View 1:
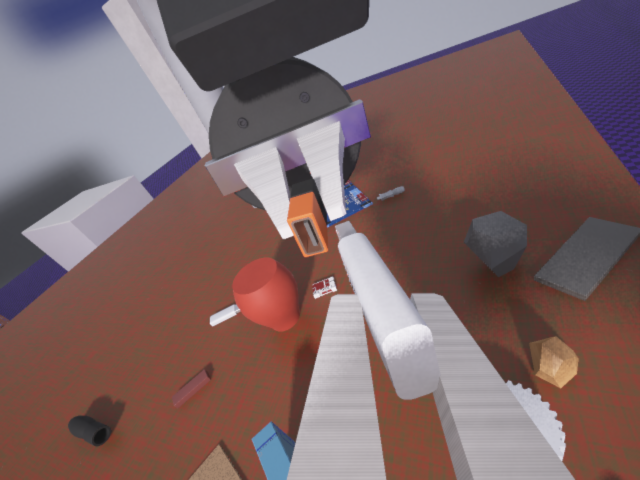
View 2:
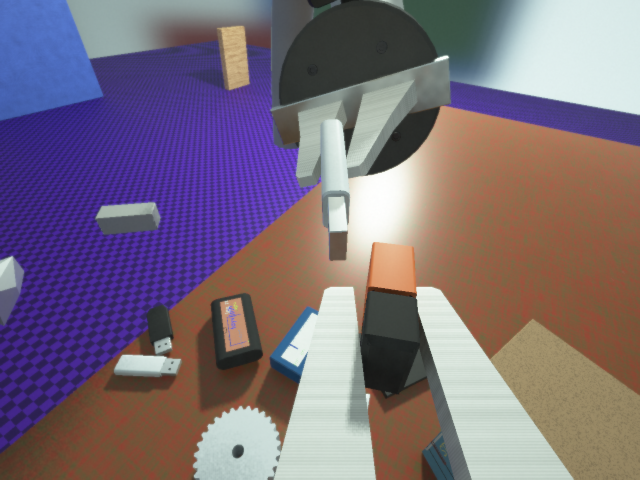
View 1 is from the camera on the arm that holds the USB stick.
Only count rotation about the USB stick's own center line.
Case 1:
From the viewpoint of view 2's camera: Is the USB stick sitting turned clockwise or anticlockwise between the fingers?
Clockwise
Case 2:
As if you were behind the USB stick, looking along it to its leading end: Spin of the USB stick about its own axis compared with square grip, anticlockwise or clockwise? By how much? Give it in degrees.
Anticlockwise, 18 deg
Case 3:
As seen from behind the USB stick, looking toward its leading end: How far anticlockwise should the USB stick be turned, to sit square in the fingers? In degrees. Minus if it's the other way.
-18
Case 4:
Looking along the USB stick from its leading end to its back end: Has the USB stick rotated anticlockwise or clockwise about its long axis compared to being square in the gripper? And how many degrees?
Clockwise, 18 deg
